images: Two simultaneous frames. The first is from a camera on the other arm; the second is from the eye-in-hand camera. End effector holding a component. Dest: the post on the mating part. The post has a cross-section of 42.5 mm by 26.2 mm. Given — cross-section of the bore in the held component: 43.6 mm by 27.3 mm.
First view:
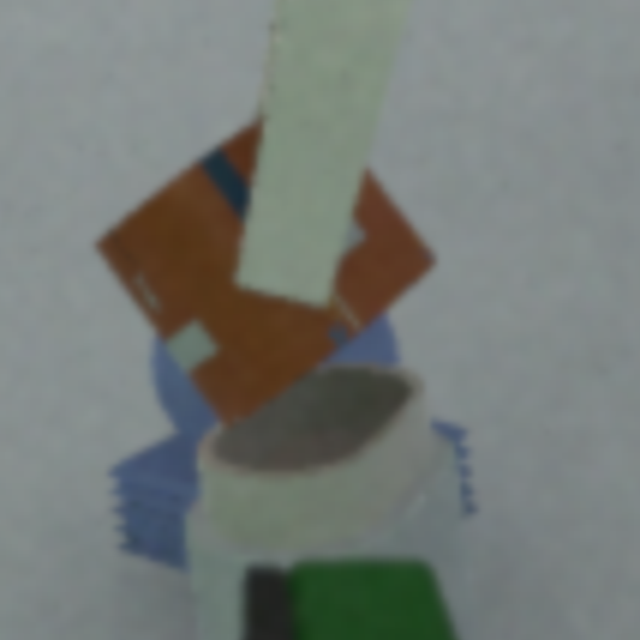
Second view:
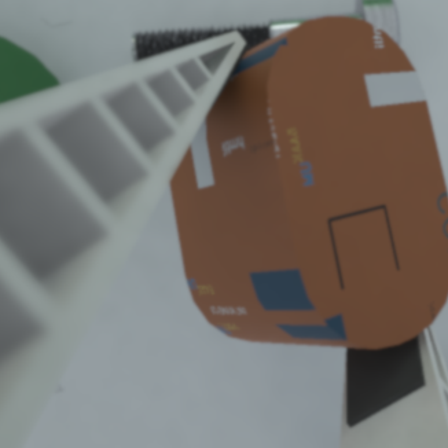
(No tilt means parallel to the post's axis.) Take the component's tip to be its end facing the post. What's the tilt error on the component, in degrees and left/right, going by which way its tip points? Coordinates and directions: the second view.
33° left

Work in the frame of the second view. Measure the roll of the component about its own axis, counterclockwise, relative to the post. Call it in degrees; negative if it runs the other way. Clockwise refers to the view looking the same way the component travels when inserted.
+4

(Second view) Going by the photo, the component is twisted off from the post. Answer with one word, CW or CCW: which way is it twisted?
CCW

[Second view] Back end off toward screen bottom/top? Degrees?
Toward screen top, 4°

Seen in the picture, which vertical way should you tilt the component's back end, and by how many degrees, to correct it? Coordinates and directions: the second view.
Down, 4°

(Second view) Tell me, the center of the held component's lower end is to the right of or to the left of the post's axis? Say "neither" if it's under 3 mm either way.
left

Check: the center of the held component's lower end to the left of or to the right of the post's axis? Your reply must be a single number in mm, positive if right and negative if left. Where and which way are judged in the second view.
-4.8

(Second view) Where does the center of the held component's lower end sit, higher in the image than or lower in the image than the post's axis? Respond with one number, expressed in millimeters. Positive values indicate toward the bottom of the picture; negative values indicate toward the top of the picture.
+1.0

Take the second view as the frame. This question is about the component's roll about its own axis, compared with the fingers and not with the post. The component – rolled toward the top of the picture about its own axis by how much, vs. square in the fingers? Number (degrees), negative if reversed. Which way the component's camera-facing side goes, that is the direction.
+31
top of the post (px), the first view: [313, 416]
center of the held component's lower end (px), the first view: [335, 342]
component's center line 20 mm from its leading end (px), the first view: [250, 228]
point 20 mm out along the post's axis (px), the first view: [295, 283]
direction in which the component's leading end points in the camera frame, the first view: [0.59, 0.79, -0.19]
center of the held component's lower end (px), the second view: [253, 198]
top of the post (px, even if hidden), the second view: [280, 197]
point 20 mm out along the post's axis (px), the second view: [281, 189]
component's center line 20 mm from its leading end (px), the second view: [322, 183]
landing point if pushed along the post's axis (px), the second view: [255, 202]
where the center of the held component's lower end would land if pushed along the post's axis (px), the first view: [345, 418]
